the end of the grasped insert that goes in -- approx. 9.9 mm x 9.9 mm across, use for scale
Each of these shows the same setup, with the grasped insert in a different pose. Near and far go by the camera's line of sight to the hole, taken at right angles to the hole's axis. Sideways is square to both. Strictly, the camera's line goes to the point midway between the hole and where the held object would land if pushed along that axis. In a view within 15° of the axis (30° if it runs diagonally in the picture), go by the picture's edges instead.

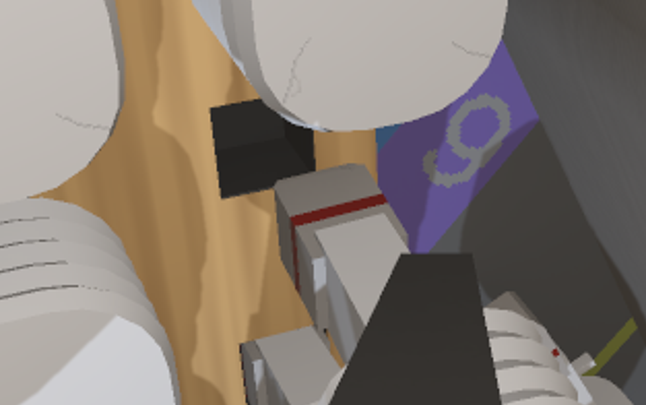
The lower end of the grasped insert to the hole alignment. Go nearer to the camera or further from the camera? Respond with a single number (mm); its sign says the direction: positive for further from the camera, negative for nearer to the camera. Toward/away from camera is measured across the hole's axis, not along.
-2

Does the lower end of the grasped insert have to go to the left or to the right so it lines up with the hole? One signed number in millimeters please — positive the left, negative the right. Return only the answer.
+1

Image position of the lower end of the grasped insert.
(315, 201)

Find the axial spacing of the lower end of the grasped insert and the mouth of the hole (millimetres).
11

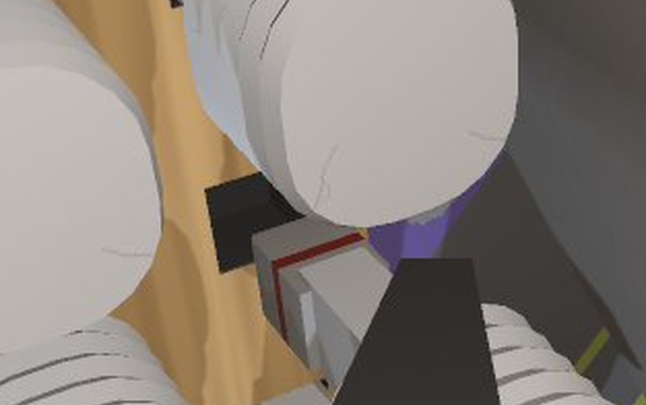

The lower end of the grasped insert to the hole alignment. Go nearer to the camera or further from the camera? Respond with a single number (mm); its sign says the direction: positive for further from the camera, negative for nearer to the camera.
0

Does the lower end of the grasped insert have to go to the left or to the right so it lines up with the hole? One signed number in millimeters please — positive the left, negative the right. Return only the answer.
0

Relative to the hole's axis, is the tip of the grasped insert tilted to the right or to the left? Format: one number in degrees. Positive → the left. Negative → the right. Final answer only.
0

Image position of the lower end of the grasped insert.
(291, 253)

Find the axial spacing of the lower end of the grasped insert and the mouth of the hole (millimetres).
8

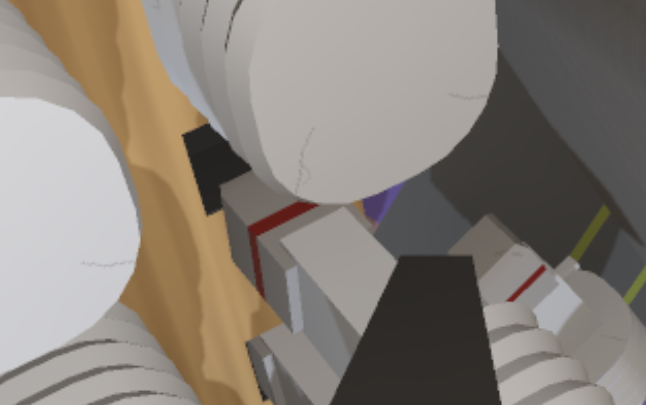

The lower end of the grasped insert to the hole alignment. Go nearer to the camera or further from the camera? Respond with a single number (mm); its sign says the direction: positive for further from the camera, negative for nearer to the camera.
+4

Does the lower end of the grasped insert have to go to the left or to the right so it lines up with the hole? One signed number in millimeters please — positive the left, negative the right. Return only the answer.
-1

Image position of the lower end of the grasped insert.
(258, 195)

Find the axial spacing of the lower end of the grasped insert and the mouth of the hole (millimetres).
11

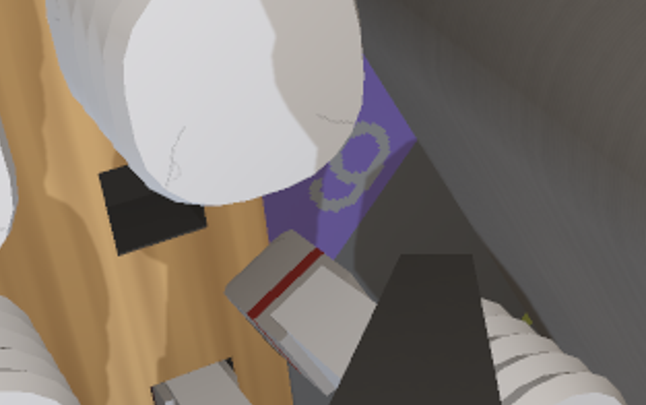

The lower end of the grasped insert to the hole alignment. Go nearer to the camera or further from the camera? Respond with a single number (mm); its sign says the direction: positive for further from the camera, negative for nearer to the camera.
-2

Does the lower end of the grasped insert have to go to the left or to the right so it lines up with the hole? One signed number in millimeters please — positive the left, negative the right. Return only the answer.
+4

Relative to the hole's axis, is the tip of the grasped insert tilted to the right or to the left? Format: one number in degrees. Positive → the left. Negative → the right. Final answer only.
+7

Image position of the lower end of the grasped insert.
(272, 282)

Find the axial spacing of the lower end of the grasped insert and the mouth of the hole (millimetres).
22

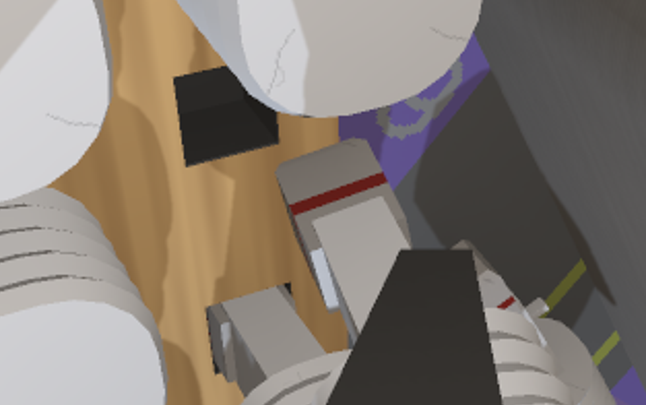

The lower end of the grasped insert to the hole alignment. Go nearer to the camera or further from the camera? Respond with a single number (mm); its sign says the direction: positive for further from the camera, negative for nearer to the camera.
-2

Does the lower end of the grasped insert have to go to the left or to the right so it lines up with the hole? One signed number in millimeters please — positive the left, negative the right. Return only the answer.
+4

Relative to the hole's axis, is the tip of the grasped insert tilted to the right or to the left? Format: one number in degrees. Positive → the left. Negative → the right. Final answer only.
-10

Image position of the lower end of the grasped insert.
(324, 176)

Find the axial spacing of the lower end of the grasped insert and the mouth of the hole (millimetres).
16
